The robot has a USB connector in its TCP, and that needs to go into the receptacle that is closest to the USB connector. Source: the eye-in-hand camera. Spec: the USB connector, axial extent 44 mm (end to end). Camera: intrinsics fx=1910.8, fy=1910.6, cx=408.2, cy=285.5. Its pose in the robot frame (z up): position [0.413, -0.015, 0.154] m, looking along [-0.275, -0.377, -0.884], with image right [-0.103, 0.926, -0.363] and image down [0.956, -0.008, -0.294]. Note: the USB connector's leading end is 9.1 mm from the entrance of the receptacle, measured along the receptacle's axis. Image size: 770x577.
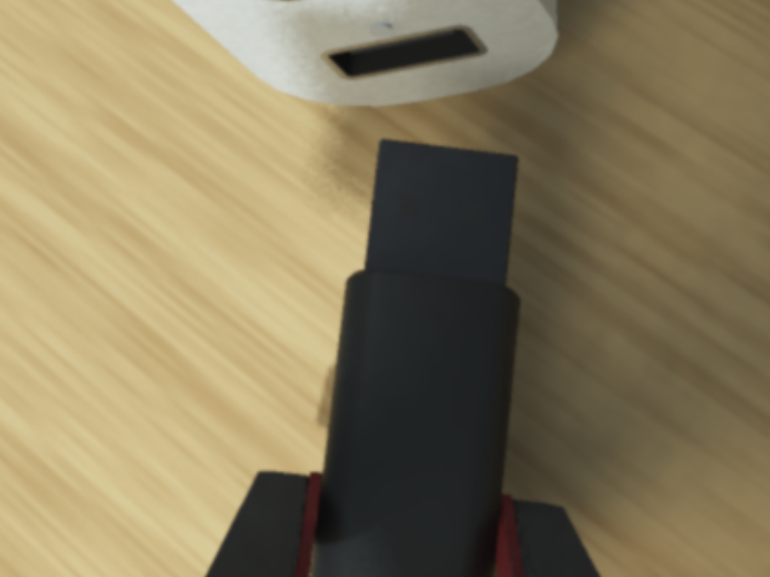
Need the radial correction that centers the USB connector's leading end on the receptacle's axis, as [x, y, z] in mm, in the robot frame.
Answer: [0.4, -2.8, 2.6]
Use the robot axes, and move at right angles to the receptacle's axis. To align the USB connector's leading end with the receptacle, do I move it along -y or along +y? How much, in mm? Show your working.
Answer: Move right ≈ -3.5 mm, along [-0.13, 0.93, -0.34]
Move to the far side ≈ -1.5 mm, along [0.05, -0.34, -0.94]
y: -3.5 × 0.93 + -1.5 × -0.34 = -2.7 mm
=> 2.7 mm -y
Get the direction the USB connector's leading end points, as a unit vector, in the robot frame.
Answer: [-1.00, 0.01, 0.01]
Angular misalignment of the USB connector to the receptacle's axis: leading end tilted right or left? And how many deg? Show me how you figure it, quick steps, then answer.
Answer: Leading end at [447, 154]
30 mm back along its center line: [410, 497]
If it were straight, that would be at [459, 495]
The difference has a component of 49.5 px left
At about 12.25 px/mm, that's 49.5 / 12.25 = 4.0 mm
Its tail end leans asin(4.0 / 30) = 8° that way, so its leading end points right
=> 8° right
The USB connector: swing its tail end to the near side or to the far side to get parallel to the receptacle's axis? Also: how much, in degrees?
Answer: 4° to the near side
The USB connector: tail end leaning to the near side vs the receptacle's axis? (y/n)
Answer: No
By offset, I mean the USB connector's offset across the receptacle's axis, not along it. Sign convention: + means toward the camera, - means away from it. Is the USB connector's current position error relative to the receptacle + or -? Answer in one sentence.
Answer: The error is -.
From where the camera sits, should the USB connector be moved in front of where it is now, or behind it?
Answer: in front
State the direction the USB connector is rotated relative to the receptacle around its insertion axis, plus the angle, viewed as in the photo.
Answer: clockwise, 25°
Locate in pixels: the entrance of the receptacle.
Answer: [403, 53]
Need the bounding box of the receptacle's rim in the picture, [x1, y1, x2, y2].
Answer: [325, 27, 482, 77]
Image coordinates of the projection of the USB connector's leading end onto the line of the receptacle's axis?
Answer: [406, 148]
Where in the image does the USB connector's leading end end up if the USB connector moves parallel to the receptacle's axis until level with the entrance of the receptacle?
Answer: [444, 59]
